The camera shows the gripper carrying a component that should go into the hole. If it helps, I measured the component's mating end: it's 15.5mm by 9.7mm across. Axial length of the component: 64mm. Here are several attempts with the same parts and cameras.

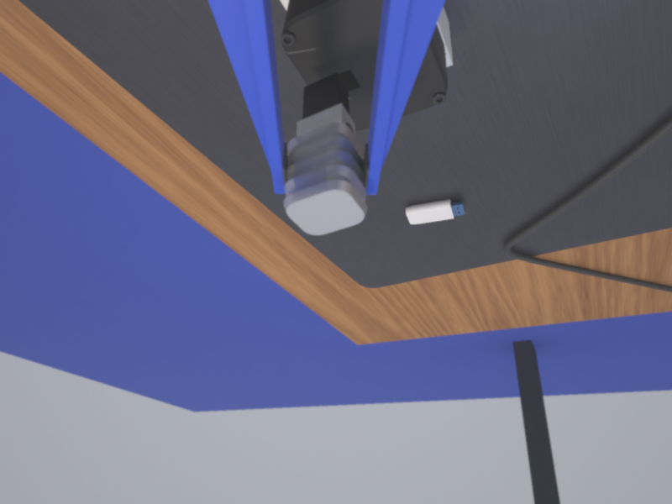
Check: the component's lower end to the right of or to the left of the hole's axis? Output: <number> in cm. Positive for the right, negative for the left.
-0.52
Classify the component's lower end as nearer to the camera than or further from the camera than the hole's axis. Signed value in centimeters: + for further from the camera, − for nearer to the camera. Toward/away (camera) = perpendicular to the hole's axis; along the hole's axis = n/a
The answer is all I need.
-0.72
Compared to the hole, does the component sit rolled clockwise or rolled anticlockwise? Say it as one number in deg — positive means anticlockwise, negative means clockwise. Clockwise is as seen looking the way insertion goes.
0
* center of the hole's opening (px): (339,84)
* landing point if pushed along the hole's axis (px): (328,69)

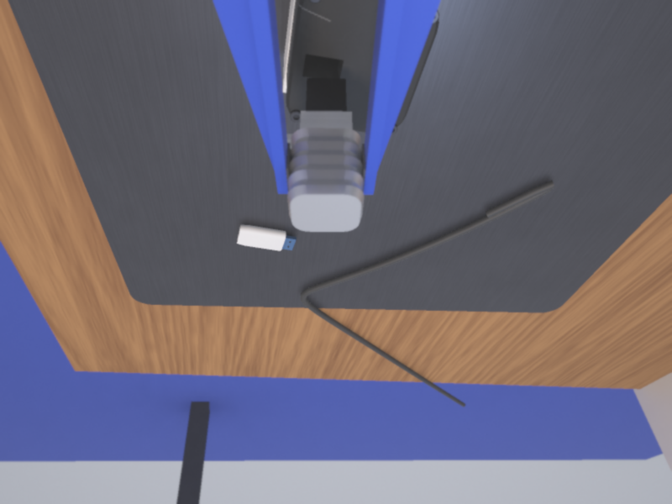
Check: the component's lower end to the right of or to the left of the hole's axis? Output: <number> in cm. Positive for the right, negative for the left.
0.09
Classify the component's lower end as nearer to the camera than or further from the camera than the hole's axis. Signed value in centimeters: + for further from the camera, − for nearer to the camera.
0.28
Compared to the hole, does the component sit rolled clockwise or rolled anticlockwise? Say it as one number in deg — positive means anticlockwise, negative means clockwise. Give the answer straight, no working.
10
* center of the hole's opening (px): (322,68)
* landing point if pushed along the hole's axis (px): (325,74)

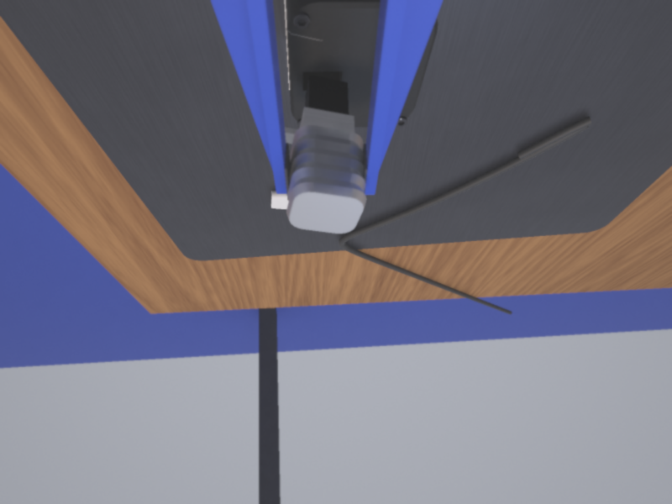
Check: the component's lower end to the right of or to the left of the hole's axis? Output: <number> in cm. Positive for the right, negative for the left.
0.14
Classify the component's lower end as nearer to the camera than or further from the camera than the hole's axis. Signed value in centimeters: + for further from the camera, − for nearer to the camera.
0.11
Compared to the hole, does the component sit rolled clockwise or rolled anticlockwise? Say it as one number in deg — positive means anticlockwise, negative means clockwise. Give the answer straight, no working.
-11
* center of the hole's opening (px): (322,81)
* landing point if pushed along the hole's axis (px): (325,82)
